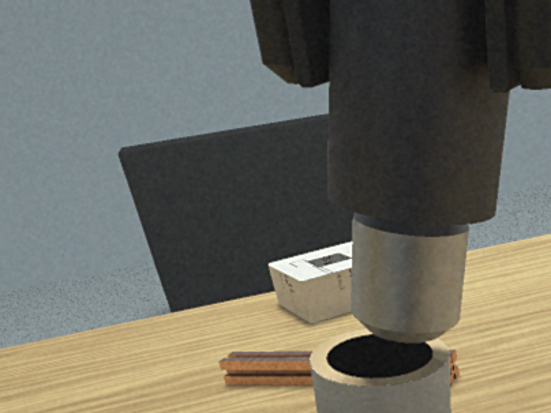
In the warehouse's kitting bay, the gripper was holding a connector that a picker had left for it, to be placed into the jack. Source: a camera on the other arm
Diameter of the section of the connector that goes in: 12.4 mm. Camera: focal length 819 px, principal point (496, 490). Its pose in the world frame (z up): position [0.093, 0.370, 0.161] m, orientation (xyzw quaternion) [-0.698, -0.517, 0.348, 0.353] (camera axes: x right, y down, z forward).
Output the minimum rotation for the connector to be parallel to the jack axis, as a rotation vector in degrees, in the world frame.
[7, 2, -1]
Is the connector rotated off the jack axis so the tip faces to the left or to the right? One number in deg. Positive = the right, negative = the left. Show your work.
Tip at (404, 328)
30 mm back along its center line: (423, 31)
If it were straight, that would be at (385, 30)
The difference has a component of 39.0 px to the right
At about 10.54 px/mm, that's 39.0 / 10.54 = 3.7 mm
Its back end leans asin(3.7 / 30) = 7° that way, so its tip points to the left
=> -7
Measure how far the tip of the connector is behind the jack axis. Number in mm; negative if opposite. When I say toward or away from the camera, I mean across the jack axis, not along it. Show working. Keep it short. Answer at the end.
Tip at (404, 328), jack at (380, 355)
Gap along the axis ≈ 4.0 mm
Pushed straight in, it lands at (406, 360)
Its miss has a component of 6.8 px toward the viewer
Scale that way ≈ 3.6 px/mm
Offset = 6.8 / 3.6 = 1.9 mm
=> -1.9
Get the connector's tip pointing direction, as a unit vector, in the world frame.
[-0.06, -0.23, -0.97]
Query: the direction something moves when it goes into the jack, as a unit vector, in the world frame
[-0.09, -0.11, -0.99]
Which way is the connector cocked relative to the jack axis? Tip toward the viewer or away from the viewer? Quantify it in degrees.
toward, 2°
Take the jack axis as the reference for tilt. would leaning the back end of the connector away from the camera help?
no
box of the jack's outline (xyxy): [326, 333, 433, 378]
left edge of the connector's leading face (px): (366, 326)
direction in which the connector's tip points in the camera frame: [-0.12, 0.85, 0.51]
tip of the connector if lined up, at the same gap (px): (377, 323)
